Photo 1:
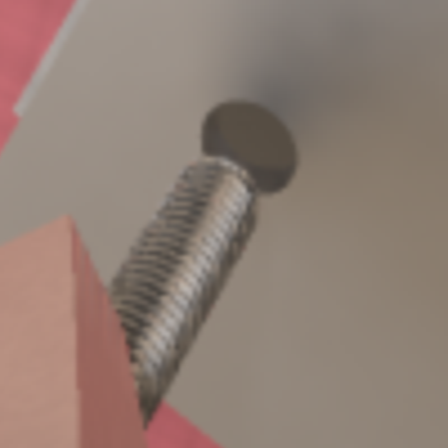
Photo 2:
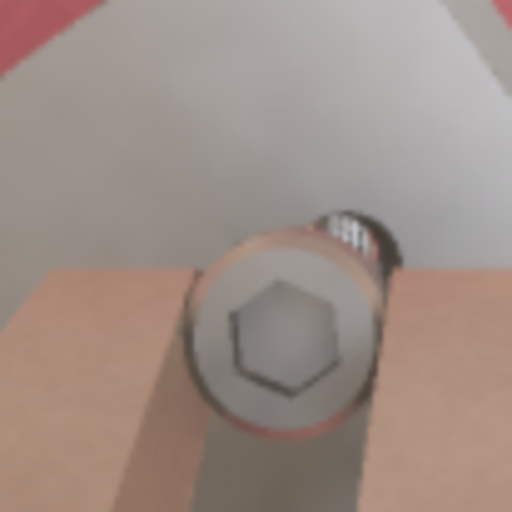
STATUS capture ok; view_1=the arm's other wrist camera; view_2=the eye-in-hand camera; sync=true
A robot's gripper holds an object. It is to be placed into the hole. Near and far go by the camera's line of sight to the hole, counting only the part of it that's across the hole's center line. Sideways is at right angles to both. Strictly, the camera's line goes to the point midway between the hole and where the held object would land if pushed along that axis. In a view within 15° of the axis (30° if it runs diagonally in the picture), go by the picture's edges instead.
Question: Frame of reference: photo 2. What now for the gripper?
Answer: Shift the object 0.001 m down in the image. Then push it straight in.
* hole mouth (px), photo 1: (248, 148)
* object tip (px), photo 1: (220, 195)
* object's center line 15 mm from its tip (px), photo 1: (135, 339)
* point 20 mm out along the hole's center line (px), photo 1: (141, 337)
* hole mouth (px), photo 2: (347, 268)
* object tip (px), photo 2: (333, 265)
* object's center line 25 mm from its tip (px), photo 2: (294, 324)
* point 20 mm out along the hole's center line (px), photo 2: (316, 311)
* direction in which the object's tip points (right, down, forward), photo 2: [-0.03, -0.04, 1.00]
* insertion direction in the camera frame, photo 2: [-0.01, -0.04, 1.00]
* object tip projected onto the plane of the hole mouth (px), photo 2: (340, 257)
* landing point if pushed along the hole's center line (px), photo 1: (242, 156)
